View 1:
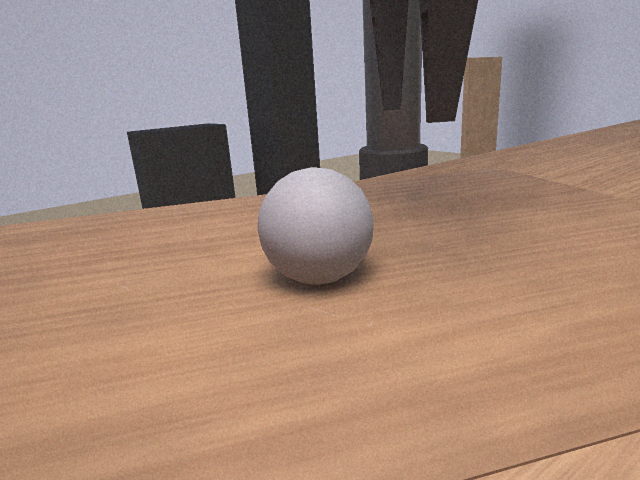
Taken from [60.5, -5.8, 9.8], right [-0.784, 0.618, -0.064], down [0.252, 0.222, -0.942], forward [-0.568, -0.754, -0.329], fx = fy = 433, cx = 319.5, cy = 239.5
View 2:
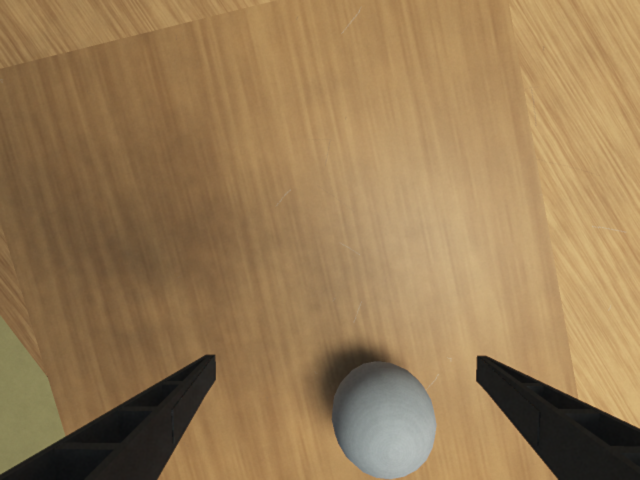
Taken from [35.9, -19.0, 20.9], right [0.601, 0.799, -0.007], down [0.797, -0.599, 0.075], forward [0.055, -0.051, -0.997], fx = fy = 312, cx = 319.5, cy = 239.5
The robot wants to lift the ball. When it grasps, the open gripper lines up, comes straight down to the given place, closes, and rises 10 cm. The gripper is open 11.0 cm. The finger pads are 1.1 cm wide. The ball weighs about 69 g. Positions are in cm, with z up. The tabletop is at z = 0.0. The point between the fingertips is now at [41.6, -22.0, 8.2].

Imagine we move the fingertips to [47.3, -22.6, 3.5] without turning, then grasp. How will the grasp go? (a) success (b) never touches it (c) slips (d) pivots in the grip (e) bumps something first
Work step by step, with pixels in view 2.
Open fingertips: [296, 410] and [485, 411]
Their height above the table: 3.5 cm
Way in: clear.
The fingers overlap it by 2.6 cm from their tips.
Width at the pads: 5.9 cm
Once gripped, the pads press on it about 10° from head-on.
Weight: about 69 g
Center of mass: [382, 415], 0.6 cm horizontally from the middle of where it's gripped
The pads can hold that.
Answer: a

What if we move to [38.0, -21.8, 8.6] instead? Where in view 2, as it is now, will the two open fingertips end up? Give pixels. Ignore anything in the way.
[160, 300] and [433, 301]
